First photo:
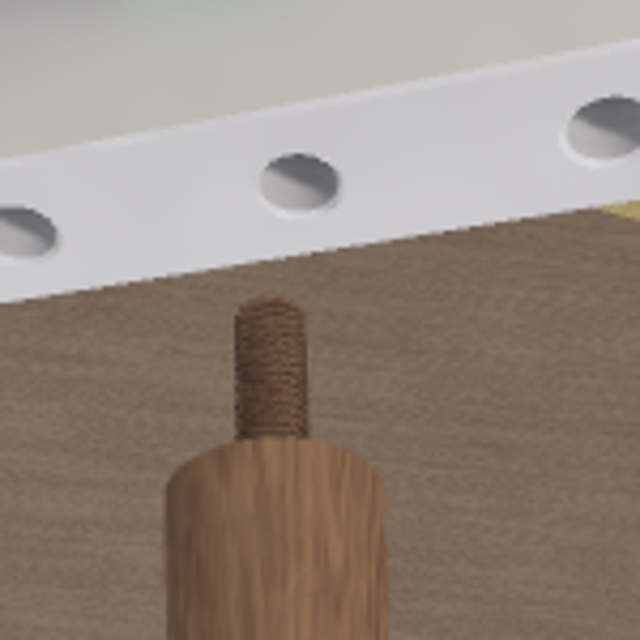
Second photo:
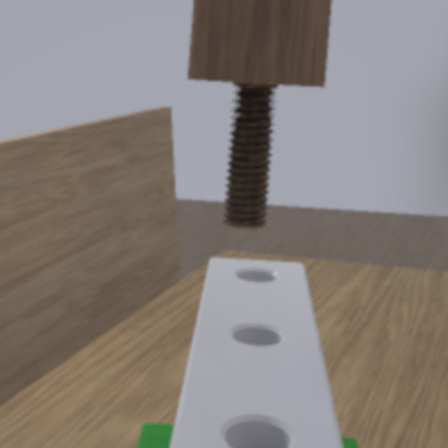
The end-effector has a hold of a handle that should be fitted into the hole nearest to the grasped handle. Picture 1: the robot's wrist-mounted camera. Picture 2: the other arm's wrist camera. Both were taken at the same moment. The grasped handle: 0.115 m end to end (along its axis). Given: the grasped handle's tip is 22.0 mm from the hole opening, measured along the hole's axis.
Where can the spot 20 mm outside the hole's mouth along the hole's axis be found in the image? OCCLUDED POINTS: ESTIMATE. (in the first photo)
(294, 321)

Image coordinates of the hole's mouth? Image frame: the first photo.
(298, 188)

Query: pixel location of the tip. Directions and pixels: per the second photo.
(244, 224)

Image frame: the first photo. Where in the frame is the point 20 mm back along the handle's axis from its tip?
(273, 468)

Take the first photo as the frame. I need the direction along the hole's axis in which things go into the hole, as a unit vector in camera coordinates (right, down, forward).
[0.05, -0.88, 0.48]

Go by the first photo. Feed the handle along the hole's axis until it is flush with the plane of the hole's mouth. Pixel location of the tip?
(275, 167)

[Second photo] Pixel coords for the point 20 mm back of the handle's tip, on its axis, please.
(253, 108)

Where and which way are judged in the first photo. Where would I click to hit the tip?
(270, 316)

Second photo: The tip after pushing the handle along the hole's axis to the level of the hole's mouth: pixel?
(237, 336)

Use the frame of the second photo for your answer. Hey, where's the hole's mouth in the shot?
(257, 334)

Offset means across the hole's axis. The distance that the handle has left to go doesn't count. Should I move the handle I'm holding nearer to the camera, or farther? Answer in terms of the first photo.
I should move it farther.

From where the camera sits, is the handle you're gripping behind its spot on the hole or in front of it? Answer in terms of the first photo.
In front

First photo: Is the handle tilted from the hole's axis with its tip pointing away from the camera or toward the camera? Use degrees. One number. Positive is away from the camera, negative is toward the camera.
-0.1

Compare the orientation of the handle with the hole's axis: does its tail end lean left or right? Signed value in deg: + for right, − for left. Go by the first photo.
+2.6

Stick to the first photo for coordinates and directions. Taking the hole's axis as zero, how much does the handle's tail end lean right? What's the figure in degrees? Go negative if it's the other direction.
+2.6

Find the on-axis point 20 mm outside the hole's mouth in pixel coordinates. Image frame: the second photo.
(265, 234)

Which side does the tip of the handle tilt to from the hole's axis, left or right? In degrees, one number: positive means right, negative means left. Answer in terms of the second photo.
-0.8

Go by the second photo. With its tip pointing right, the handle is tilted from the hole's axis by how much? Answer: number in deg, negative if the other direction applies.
-0.8
